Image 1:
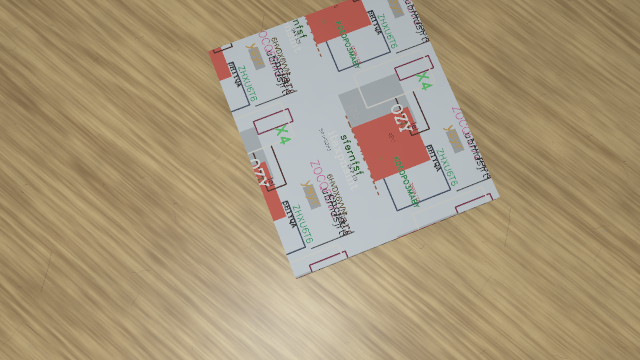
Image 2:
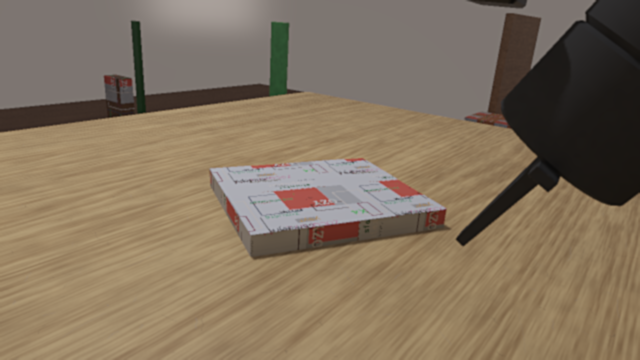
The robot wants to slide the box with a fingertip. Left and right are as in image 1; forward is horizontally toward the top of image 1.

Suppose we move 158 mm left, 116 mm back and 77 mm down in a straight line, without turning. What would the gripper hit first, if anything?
The box
